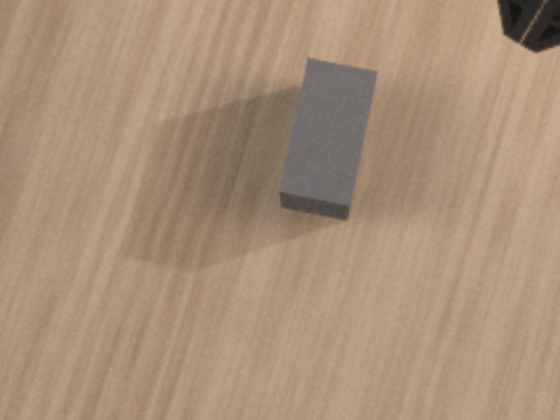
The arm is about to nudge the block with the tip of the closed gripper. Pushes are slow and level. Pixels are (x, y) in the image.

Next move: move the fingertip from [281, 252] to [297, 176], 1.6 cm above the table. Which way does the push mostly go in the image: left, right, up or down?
up

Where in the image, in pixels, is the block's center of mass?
[328, 141]

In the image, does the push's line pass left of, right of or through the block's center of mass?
Left of it

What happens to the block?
It slides, and turns clockwise by about 15° (seen from above).
